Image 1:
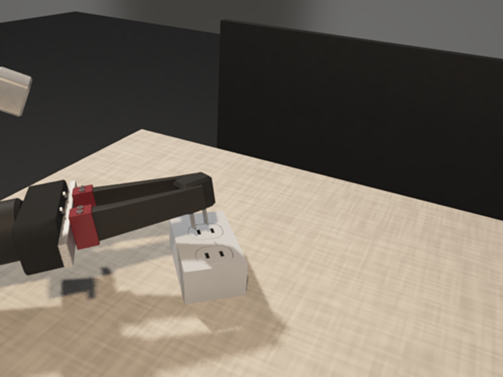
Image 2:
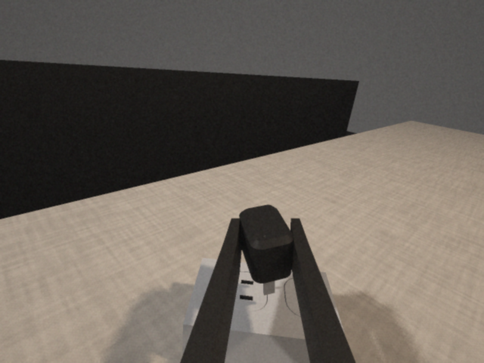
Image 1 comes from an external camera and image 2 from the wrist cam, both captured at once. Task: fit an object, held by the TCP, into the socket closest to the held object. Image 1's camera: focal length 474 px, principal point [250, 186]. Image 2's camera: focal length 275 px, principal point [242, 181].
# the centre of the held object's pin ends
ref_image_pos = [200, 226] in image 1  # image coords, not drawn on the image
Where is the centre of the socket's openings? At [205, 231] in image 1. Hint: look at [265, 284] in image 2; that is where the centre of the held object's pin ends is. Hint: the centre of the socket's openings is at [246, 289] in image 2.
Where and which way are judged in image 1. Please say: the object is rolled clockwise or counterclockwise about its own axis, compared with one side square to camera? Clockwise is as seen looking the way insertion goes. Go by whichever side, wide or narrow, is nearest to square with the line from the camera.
counterclockwise
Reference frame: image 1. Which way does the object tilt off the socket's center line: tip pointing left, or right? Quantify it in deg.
9.2° right
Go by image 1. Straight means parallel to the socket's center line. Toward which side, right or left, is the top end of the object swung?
left
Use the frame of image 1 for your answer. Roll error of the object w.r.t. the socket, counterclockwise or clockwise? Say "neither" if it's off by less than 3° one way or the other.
counterclockwise
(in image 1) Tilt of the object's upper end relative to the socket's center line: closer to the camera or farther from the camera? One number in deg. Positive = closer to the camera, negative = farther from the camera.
-6.4
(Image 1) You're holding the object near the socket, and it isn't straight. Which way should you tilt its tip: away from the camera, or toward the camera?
away
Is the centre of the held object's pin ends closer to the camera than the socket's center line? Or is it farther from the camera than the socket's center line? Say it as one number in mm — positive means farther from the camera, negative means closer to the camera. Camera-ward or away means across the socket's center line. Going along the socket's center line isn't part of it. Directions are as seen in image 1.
-11.2
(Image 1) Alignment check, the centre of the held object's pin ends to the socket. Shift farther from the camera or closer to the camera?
farther
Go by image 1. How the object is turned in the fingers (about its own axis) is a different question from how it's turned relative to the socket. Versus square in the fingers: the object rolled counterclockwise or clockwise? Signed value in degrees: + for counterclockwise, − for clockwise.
17.6
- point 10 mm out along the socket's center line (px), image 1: [205, 222]
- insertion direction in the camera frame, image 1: [-0.06, 0.88, 0.48]
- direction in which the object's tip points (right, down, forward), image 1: [0.11, 0.92, 0.39]
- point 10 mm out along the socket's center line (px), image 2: [248, 277]
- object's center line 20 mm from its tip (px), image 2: [265, 260]
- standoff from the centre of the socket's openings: 12.8 mm
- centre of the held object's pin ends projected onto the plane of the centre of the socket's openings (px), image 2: [262, 300]
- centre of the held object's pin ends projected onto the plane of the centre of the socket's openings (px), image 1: [200, 238]
